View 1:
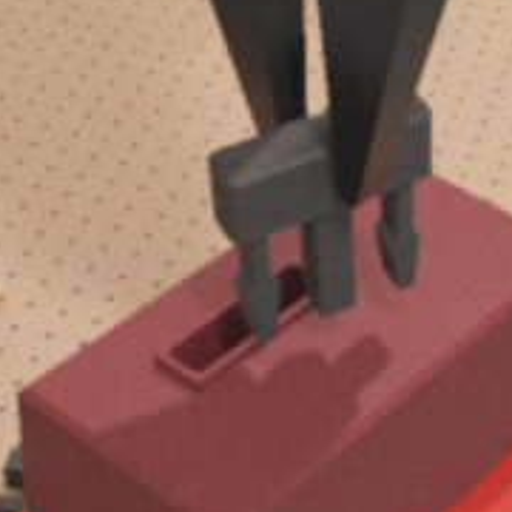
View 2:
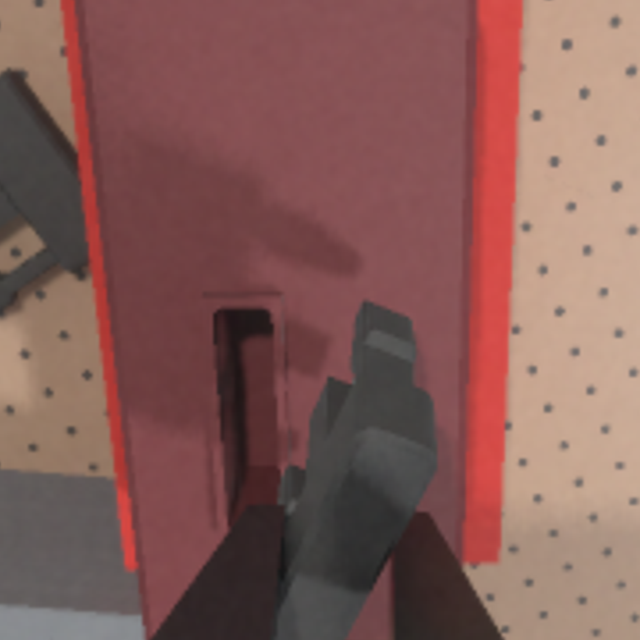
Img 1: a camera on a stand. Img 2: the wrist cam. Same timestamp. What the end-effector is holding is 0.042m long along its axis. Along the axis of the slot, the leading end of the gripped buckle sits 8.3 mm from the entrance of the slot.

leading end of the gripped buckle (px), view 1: [330, 301]
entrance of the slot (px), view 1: [247, 316]
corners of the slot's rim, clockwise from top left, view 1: [164, 353], [293, 261], [326, 281], [198, 375]
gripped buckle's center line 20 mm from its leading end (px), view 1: [325, 223]
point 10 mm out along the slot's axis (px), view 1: [248, 276]
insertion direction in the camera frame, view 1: [-0.02, 0.77, 0.64]
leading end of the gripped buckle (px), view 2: [343, 403]
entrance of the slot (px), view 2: [248, 425]
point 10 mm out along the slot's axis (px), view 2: [244, 452]
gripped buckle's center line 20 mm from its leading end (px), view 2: [340, 477]
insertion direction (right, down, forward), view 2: [0.00, -0.50, 0.86]
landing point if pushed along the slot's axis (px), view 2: [343, 382]
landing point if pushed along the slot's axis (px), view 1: [328, 334]
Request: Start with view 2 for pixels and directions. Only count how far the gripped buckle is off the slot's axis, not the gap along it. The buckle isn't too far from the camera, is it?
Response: No, it isn't.
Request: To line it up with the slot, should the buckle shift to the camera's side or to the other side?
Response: the other side
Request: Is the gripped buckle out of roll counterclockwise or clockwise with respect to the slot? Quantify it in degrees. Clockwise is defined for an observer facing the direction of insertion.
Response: 24° clockwise
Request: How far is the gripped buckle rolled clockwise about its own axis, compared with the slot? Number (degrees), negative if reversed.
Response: 24
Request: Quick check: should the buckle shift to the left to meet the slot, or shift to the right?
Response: It should shift to the left.
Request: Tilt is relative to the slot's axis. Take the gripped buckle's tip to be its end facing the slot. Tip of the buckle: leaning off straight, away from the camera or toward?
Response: Toward
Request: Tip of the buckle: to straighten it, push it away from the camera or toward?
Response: Away
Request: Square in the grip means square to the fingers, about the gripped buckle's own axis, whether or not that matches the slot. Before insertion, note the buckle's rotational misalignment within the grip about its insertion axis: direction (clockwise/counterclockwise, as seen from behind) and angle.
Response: Clockwise, 20°
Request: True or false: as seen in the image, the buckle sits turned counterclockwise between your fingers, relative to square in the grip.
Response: False
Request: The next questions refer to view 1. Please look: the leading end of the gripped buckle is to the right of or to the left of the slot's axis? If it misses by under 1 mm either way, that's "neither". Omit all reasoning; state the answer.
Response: right
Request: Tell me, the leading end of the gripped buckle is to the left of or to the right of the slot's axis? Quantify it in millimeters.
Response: 15.5 mm right
